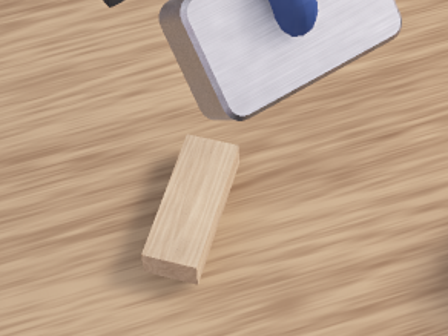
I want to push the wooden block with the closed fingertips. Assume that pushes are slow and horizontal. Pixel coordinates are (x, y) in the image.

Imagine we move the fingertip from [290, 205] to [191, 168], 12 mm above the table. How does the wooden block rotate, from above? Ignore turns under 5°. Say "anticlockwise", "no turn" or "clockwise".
anticlockwise
